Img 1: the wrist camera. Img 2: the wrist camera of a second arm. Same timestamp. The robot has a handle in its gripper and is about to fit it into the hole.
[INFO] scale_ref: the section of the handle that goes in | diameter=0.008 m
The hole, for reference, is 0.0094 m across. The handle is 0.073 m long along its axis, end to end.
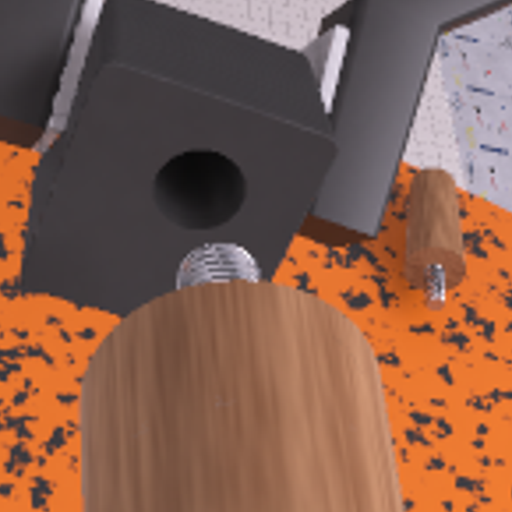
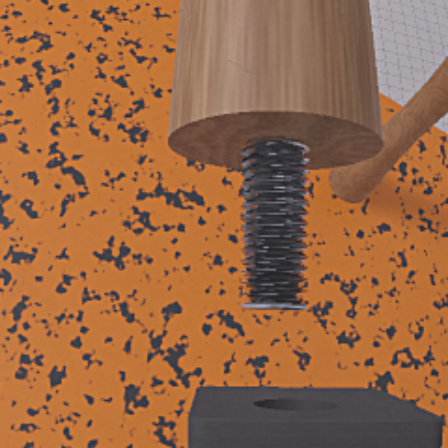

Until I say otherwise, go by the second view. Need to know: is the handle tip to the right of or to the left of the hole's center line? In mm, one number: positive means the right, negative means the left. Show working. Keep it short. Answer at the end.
Tip at [273, 309], hole at [295, 404]
Gap along the axis ≈ 10.4 mm
Pushed straight in, it lands at [271, 400]
Its miss has a component of 23.7 px to the left
Scale that way ≈ 8.86 px/mm
Offset = 23.7 / 8.86 = 2.7 mm
Answer: -2.7

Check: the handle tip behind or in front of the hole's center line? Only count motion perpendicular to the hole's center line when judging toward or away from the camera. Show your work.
The second view: tip at [273, 309], hole at [295, 404]
The first view: tip at [217, 275], hole at [199, 190]
Let g be the gap along the axis, d the offset away from the second view's camera, and s the offset to the right in the second view
s ≈ -2.7 mm
In the second view it looks 10.7 mm out along the axis: 0.99 g + 0.14 d = 10.7
In the first view it looks 8.2 mm out along the axis: 0.5 g + 0.73 d - 0.47 s = 8.2
Solving: g = 10.5 mm, d = 2.3 mm
Answer: Behind
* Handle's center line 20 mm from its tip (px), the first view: [232, 412]
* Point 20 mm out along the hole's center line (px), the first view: [210, 304]
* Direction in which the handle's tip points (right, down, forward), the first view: [0.00, -0.67, 0.74]
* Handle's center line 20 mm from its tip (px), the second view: [275, 139]
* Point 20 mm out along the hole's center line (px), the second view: [298, 223]
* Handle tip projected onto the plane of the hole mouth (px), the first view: [211, 218]

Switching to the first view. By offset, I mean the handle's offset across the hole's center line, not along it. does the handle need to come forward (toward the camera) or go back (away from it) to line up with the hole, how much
forward, 3.5 mm

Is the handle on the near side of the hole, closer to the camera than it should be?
No
